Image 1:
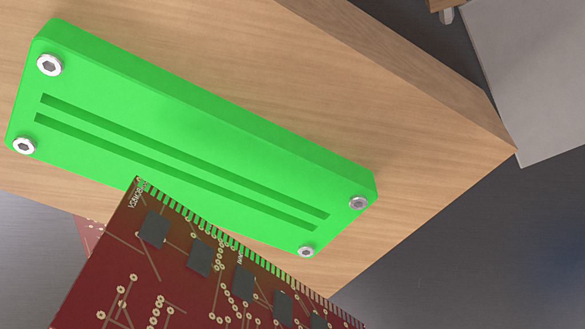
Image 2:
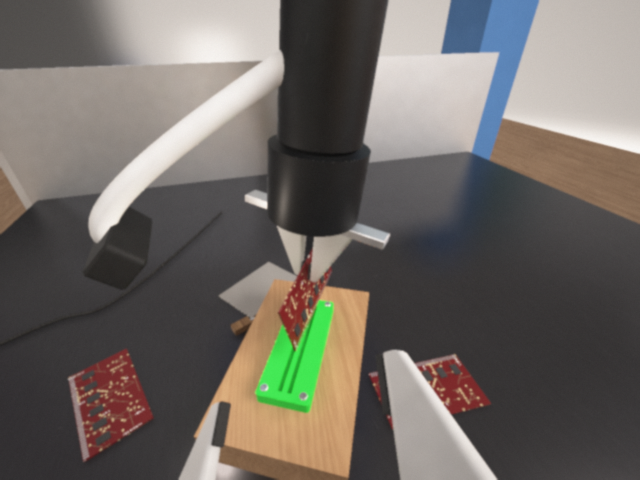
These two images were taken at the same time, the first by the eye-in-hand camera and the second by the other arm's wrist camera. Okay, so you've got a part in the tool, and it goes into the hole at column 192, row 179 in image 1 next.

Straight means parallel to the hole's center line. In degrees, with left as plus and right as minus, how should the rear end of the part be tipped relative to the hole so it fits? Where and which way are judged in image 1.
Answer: -4°
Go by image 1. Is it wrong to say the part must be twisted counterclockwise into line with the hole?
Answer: No
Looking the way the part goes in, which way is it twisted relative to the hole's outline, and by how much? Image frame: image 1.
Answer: Clockwise, 9°
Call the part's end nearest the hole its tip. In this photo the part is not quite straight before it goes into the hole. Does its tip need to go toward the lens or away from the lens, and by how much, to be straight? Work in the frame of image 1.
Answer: Toward the lens, 11°
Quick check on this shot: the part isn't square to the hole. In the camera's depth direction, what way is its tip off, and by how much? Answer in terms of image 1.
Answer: Away from the camera, 11°
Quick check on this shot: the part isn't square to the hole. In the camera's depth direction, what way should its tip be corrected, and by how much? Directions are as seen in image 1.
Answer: Toward the camera, 11°
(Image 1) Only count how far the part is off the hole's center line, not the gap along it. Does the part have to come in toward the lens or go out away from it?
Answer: in
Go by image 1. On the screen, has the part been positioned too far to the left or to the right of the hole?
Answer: It has been positioned too far to the right.
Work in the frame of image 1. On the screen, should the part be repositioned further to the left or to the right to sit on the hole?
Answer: It should be repositioned further to the left.
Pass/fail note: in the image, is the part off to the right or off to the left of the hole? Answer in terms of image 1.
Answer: Off to the right
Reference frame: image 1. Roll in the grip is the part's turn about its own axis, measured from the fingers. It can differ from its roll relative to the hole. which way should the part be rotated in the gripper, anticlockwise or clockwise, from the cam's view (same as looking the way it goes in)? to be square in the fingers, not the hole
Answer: clockwise
